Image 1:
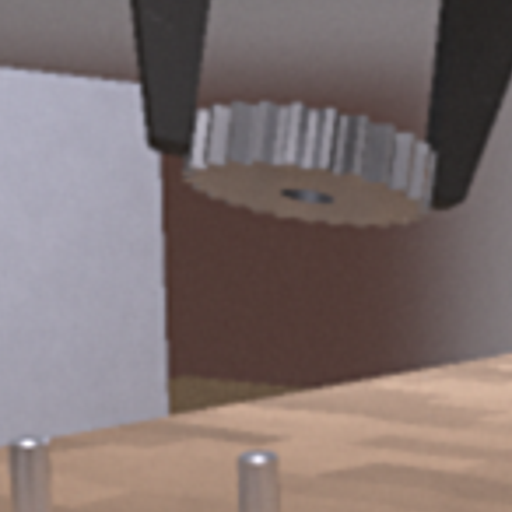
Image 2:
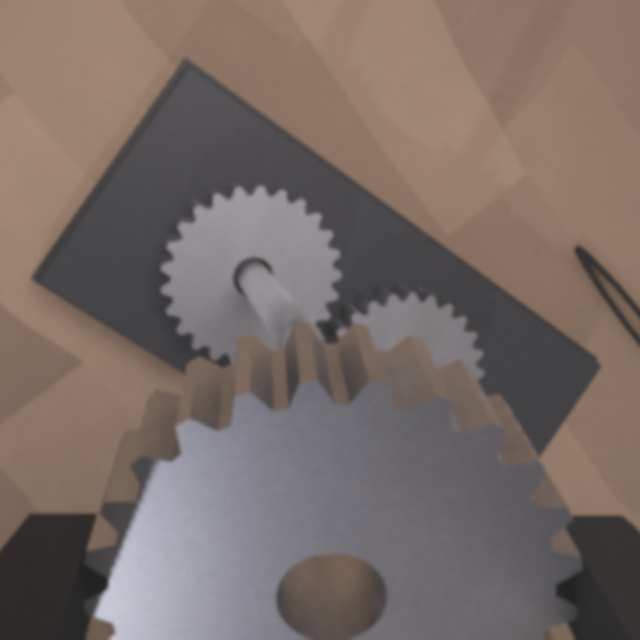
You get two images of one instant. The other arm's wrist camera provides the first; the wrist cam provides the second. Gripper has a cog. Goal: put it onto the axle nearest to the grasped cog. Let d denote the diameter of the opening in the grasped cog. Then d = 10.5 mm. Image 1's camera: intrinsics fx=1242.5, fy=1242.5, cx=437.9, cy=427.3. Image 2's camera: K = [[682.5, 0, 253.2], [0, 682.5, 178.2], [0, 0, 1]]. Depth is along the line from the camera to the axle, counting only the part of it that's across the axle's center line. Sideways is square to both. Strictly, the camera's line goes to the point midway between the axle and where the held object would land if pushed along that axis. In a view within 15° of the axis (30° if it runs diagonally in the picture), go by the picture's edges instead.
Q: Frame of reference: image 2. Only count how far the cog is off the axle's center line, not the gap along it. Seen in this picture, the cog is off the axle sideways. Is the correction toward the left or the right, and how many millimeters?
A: Toward the right, 10 mm

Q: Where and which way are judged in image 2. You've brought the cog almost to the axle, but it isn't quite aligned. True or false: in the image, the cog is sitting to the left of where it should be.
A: True

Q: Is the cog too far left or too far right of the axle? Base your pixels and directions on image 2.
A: left

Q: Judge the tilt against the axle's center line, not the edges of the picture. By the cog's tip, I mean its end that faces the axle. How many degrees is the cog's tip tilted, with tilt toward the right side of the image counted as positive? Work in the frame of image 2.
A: 14°

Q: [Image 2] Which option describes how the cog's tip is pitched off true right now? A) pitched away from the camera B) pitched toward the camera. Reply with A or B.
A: B

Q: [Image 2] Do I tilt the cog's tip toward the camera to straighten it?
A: No.
